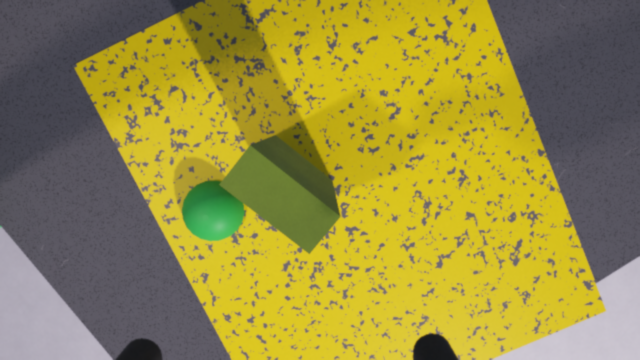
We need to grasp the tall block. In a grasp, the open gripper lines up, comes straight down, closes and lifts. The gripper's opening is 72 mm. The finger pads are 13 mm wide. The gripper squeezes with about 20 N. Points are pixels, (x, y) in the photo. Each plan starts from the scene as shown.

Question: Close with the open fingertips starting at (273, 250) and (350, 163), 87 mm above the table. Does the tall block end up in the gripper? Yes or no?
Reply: Yes

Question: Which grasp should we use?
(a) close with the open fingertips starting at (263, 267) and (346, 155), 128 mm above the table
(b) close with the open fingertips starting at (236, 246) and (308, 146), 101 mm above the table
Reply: (b)

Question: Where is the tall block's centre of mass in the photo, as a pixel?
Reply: (288, 182)

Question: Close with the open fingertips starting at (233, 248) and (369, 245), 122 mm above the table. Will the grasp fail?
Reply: Yes

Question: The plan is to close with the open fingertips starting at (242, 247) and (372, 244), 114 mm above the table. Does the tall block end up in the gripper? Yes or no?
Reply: No

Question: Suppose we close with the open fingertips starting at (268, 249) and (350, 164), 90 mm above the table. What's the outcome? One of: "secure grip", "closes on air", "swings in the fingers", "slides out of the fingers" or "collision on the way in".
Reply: secure grip

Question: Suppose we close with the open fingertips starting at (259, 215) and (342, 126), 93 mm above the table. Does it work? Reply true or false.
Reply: true

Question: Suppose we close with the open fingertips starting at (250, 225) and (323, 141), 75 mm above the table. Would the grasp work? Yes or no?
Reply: Yes

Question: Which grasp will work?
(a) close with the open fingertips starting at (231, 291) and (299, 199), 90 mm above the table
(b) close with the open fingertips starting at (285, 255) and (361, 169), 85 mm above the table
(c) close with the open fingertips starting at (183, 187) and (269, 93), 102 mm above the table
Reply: (b)
